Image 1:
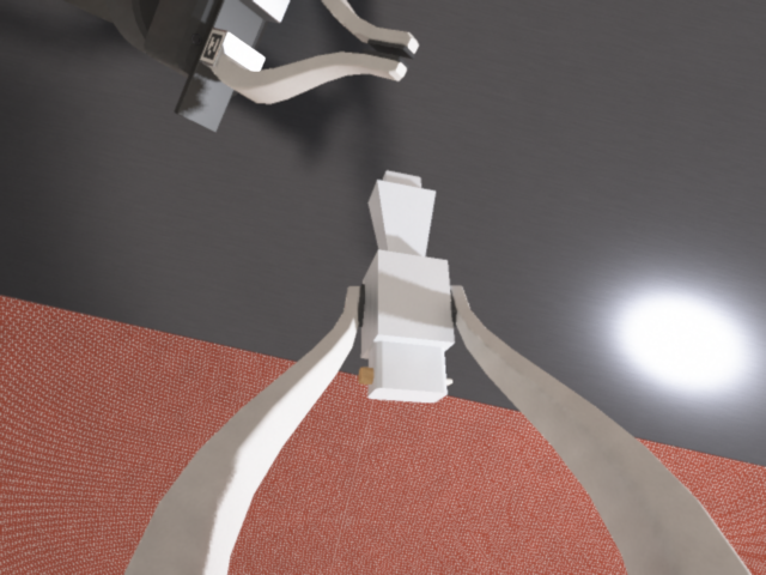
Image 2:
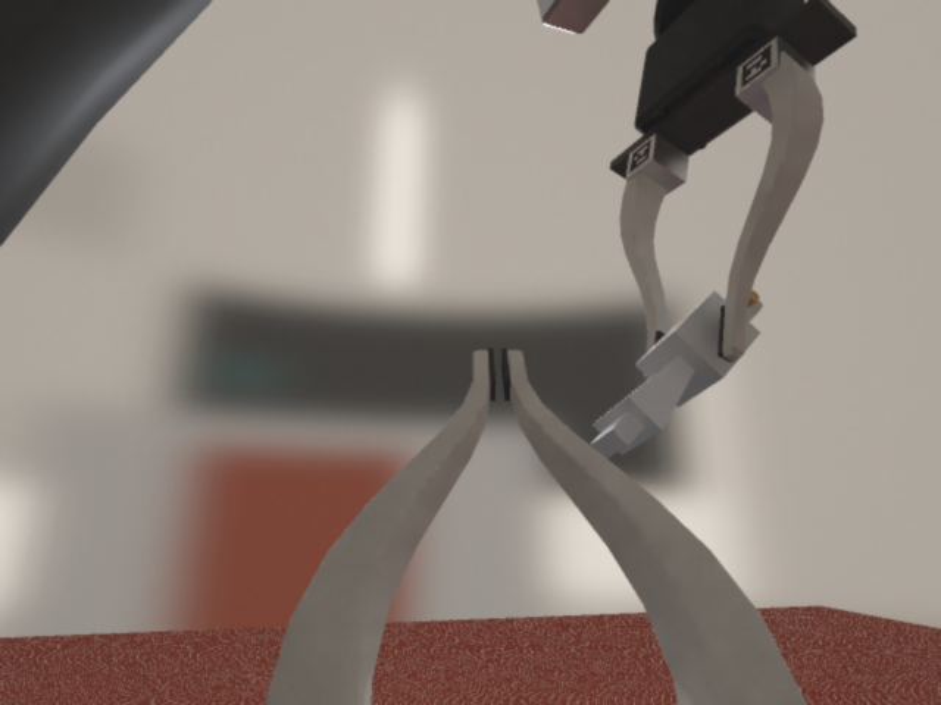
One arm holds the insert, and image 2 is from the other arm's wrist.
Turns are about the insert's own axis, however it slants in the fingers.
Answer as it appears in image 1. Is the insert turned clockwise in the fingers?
yes

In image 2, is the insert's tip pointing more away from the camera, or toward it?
toward

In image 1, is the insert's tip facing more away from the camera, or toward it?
away
